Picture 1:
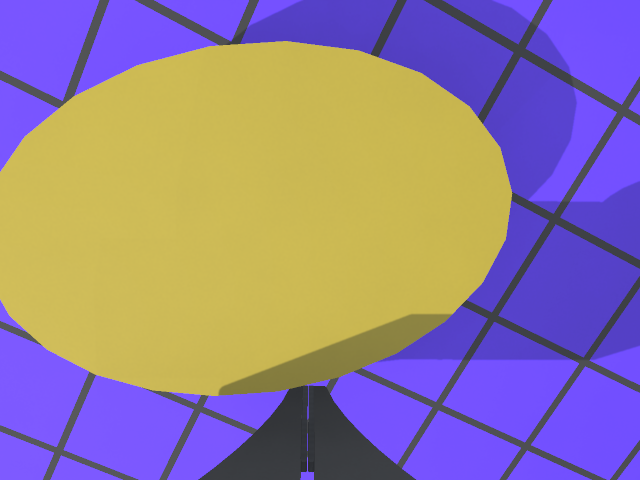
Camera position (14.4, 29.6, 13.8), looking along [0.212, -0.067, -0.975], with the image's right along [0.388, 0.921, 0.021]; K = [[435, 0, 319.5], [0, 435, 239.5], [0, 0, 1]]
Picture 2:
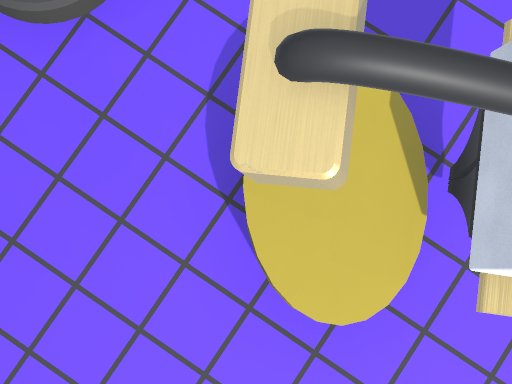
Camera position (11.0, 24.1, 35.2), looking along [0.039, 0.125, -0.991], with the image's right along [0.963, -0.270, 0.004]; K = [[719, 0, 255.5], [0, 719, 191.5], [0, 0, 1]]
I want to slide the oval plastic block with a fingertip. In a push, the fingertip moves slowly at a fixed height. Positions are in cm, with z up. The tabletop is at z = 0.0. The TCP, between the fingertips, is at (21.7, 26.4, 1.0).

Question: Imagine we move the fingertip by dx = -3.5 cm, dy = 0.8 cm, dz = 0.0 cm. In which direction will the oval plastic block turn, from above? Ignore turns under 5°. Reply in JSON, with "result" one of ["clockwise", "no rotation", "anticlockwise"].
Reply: {"result": "no rotation"}

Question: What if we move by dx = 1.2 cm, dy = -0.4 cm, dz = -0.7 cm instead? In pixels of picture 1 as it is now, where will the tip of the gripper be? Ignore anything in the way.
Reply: (311, 411)
